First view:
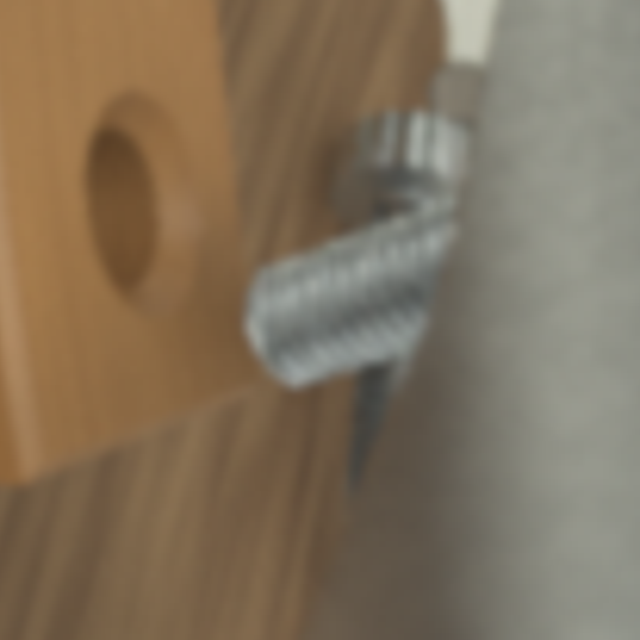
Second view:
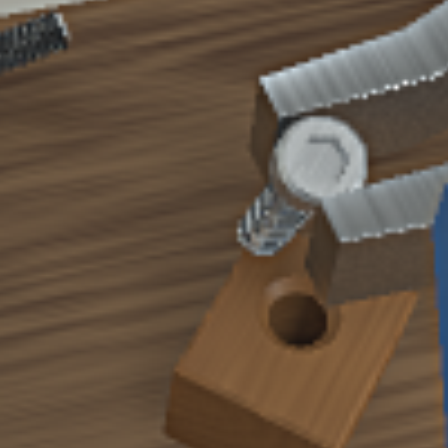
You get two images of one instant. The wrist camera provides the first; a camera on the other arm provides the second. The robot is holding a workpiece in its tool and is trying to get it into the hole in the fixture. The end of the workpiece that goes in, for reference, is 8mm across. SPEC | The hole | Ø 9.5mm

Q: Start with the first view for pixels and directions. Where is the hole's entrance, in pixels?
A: [146, 203]

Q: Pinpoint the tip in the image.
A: [282, 326]

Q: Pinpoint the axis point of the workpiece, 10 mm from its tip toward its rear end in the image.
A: [406, 283]

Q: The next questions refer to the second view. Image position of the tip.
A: [262, 232]

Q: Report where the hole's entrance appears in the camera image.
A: [299, 313]

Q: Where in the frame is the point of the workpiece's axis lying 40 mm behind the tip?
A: [321, 161]

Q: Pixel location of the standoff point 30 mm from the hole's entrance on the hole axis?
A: [328, 217]

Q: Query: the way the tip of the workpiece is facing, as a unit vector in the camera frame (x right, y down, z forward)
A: [-0.07, 0.24, 0.97]

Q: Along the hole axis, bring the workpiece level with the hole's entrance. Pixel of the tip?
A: [260, 240]

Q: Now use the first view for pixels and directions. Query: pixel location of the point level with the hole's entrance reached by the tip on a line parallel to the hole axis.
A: [248, 330]

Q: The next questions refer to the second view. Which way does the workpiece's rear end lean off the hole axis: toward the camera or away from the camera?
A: Toward

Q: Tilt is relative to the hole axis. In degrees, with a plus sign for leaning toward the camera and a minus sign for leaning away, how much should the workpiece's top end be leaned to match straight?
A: -14°

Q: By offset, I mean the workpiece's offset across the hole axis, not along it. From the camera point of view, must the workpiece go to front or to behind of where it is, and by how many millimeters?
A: To front, 11 mm

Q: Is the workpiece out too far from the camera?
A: Yes

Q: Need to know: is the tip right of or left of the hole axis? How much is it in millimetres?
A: Left, 9 mm

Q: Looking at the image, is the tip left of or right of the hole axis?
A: Left

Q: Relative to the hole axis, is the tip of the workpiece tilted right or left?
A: Left

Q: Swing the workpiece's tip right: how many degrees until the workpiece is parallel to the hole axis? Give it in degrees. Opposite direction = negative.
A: 8

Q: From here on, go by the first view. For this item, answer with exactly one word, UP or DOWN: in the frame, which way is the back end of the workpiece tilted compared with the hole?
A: UP
